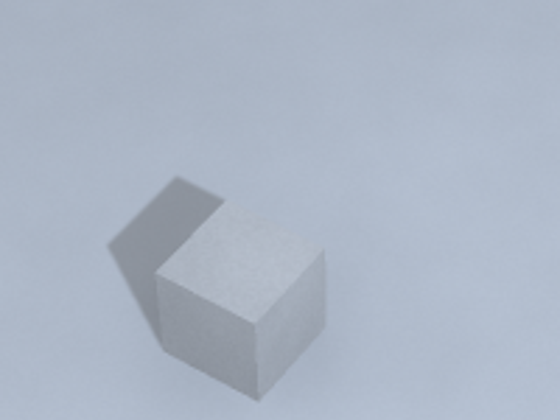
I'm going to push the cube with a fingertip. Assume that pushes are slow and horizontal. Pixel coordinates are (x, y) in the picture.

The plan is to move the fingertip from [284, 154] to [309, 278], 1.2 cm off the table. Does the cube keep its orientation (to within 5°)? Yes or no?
No
